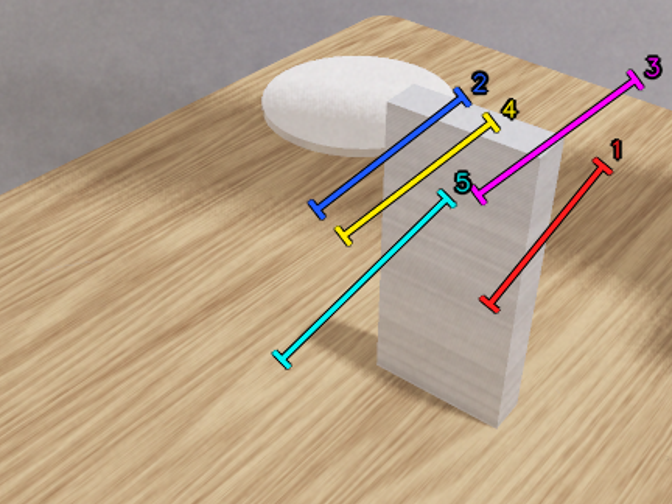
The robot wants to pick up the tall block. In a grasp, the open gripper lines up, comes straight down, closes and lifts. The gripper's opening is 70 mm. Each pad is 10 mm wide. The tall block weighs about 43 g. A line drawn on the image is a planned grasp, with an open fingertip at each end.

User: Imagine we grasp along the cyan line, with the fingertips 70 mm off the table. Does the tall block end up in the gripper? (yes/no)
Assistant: no
